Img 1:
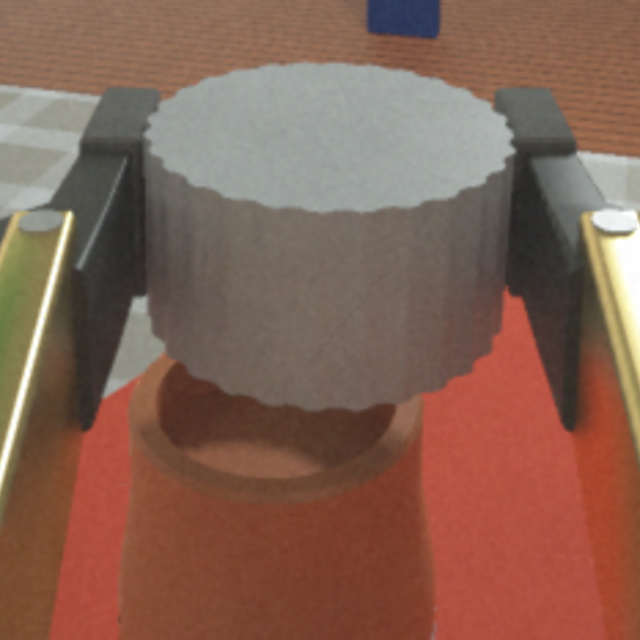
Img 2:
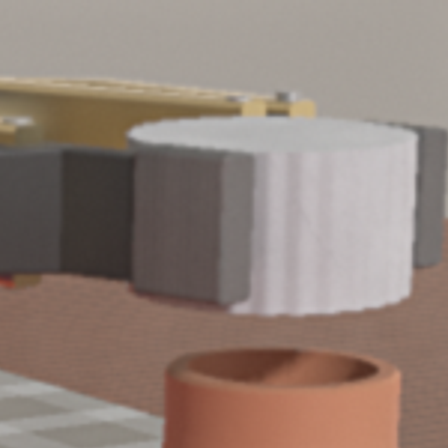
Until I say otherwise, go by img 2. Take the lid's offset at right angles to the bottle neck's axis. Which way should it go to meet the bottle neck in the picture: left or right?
Right
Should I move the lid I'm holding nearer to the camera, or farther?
I should move it farther.
